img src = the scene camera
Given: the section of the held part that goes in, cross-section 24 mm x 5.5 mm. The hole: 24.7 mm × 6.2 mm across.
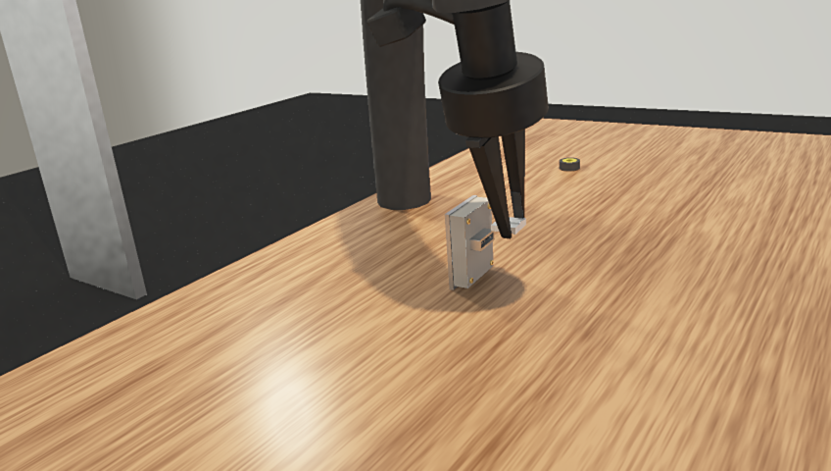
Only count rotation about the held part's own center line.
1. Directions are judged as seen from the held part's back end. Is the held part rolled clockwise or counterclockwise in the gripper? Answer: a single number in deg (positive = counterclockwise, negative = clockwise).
-14.3

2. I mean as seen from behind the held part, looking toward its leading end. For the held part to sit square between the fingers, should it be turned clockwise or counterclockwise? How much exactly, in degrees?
14.3° counterclockwise

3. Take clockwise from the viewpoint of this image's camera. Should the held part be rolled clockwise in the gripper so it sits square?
no
